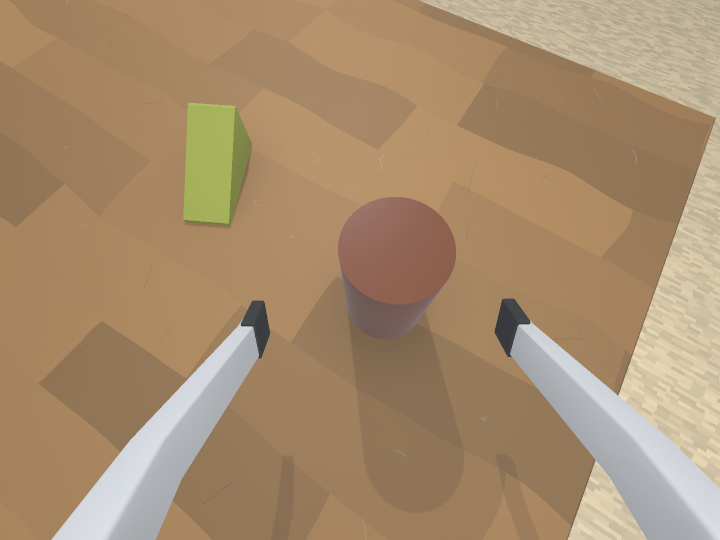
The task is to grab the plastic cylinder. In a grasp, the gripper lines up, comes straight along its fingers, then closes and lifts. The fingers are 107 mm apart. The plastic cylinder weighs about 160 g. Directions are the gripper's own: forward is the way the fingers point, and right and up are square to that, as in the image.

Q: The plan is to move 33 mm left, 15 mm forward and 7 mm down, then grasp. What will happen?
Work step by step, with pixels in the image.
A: Open fingertips: (213, 311) and (420, 310)
Their height above the table: 50 mm
Way in: a finger hits the plastic cylinder at (426, 305).
Answer: A finger hits the plastic cylinder on the way in.

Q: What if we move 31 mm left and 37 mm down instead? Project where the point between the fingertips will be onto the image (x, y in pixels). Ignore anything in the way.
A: (320, 374)

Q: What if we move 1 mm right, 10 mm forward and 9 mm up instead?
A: (383, 288)

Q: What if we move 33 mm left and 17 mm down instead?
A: (314, 345)

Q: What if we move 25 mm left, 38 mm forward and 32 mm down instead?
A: (336, 320)
